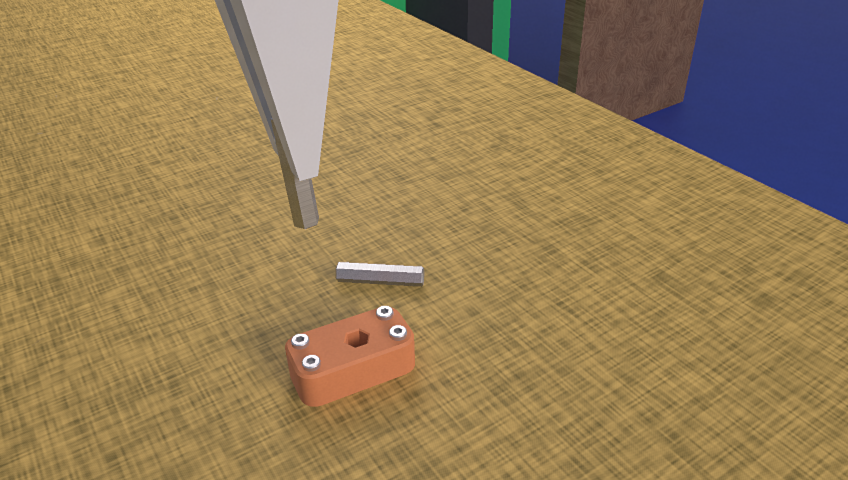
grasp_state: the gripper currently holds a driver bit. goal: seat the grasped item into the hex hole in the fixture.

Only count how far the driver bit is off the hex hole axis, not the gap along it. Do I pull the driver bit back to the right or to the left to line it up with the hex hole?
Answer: right
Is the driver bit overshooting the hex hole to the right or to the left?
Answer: left
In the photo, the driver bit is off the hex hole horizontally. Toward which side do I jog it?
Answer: The right side
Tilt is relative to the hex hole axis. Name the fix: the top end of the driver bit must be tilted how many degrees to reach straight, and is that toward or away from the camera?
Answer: 4 degrees toward the camera
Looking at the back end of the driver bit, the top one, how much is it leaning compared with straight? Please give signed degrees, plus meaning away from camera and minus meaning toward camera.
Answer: +4°
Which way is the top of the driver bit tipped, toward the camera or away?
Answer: away
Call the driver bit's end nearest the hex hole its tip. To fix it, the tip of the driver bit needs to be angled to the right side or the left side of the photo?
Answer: It needs to be angled to the left side.
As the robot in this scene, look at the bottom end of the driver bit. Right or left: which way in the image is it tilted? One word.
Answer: right
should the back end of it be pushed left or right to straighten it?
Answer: right
